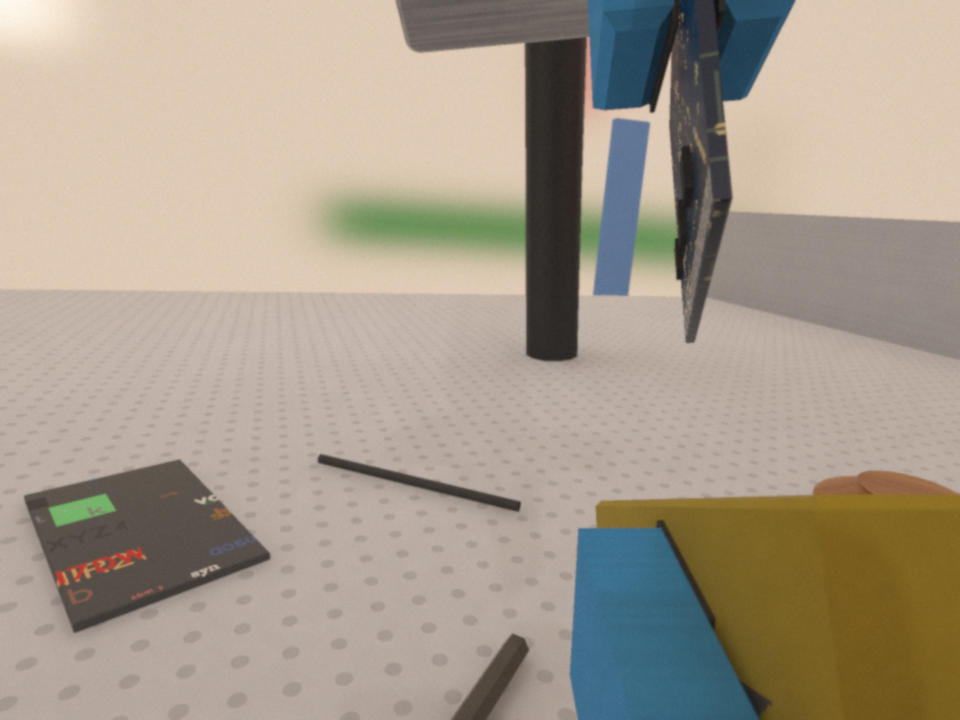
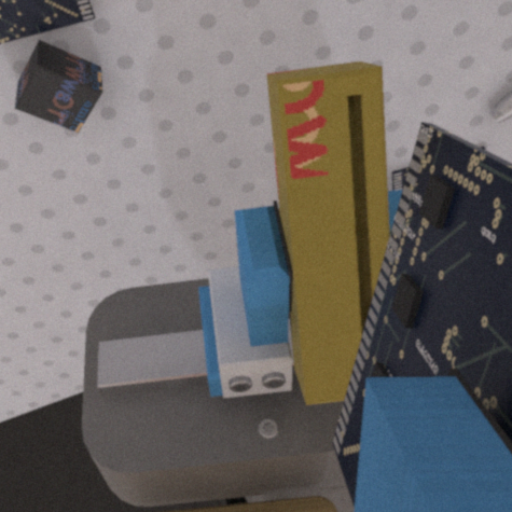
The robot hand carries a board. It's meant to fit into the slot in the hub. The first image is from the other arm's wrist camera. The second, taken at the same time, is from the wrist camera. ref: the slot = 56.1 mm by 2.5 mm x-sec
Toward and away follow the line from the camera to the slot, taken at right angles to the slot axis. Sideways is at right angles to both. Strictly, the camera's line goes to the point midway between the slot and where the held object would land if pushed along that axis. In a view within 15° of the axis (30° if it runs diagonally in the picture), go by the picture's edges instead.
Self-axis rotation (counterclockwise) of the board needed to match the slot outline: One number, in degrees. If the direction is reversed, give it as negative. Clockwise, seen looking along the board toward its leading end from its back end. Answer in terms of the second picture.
17
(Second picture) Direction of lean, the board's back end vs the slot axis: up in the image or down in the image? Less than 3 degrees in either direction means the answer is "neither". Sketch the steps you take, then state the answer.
Leading end at (377, 296)
20 mm back along its center line: (424, 368)
If it were straight, that would be at (425, 363)
The difference has a component of 4.7 px down in the image
At about 7.18 px/mm, that's 4.7 / 7.18 = 0.7 mm
Its back end leans asin(0.7 / 20) = 2° that way, so its leading end points up in the image
Final answer: neither
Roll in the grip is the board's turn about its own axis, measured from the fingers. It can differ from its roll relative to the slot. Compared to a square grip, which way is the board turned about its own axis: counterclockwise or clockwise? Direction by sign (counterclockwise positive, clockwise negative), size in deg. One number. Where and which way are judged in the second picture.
-10
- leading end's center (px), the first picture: (701, 296)
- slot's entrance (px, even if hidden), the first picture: (761, 499)
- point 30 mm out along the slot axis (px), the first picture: (735, 265)
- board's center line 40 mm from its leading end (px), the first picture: (679, 33)
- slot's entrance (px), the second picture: (362, 239)
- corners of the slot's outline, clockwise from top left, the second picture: (347, 96), (361, 94), (376, 365), (364, 367)
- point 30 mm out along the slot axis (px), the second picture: (417, 306)
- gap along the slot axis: 25.9 mm
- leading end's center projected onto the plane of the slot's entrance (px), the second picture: (338, 240)
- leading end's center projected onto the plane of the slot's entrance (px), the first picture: (720, 499)
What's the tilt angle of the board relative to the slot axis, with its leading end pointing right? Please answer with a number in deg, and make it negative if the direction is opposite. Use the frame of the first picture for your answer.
-1
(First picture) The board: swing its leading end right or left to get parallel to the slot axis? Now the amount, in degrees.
right, 1 degree
